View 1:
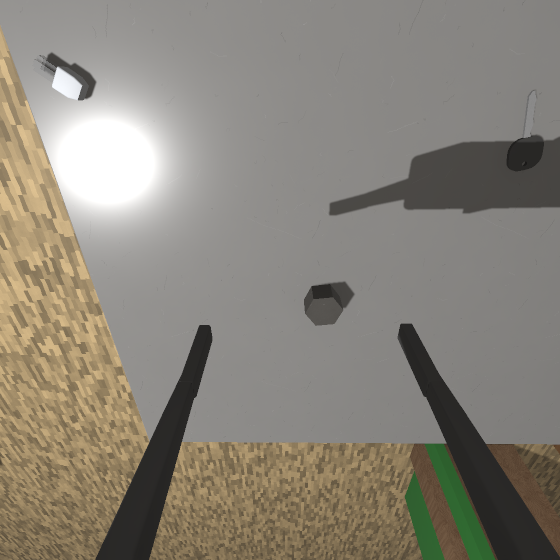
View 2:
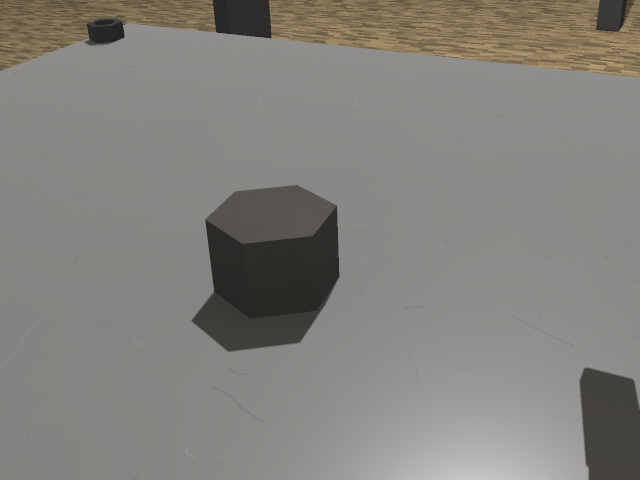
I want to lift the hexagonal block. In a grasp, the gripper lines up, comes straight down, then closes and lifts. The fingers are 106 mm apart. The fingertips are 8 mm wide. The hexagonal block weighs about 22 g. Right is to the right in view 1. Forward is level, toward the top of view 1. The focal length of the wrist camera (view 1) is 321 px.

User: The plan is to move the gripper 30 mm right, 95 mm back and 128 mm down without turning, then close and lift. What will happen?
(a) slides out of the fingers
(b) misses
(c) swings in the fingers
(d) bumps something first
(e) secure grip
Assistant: a

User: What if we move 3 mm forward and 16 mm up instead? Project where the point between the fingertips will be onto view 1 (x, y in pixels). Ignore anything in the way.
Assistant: (306, 347)

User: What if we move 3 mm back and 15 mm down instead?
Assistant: (303, 319)
